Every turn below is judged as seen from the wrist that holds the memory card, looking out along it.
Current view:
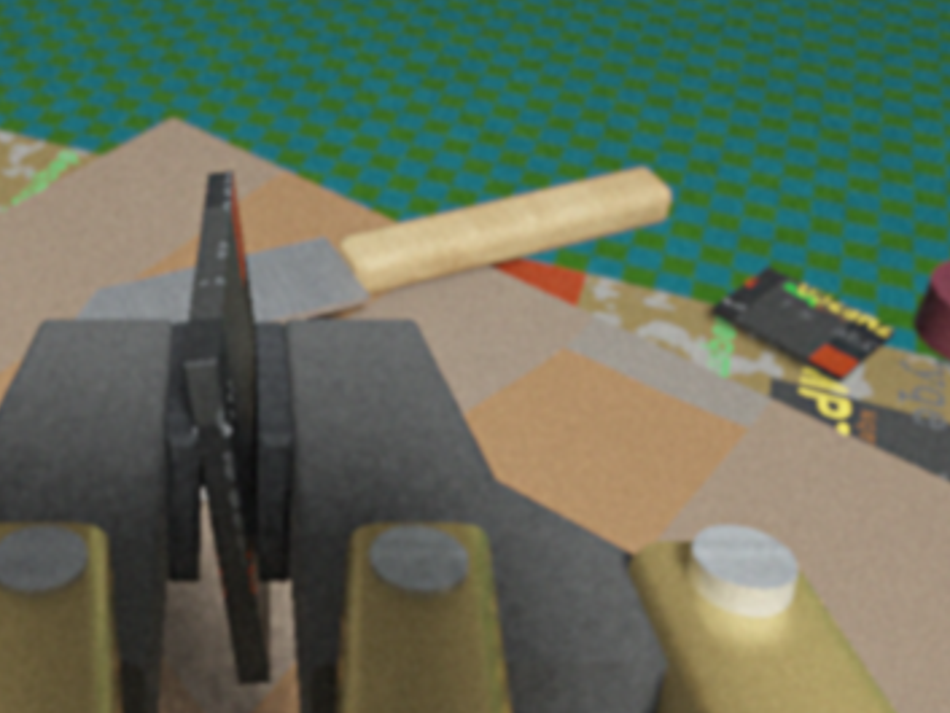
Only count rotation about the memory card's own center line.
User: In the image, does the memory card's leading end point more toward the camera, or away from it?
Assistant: Away
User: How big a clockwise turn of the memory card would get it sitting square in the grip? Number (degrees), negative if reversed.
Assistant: 8.0
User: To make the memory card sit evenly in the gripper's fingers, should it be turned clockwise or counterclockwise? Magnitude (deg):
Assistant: 8.0° clockwise
